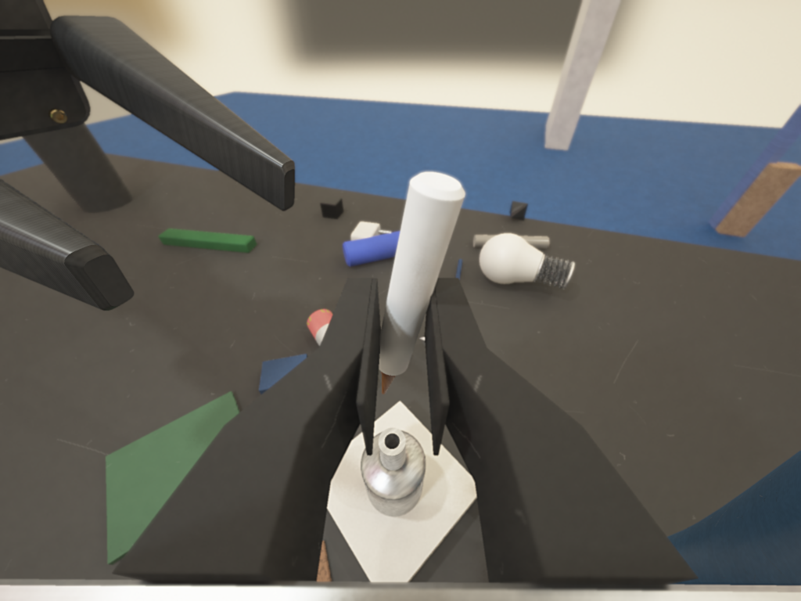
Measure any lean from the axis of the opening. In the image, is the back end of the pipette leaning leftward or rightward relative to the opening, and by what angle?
Rightward, 10°
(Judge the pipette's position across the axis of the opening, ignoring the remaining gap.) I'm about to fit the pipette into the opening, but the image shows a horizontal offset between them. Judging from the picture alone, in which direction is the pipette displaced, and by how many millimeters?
Left, 1.6 mm.
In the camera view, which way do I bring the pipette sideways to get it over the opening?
To the right
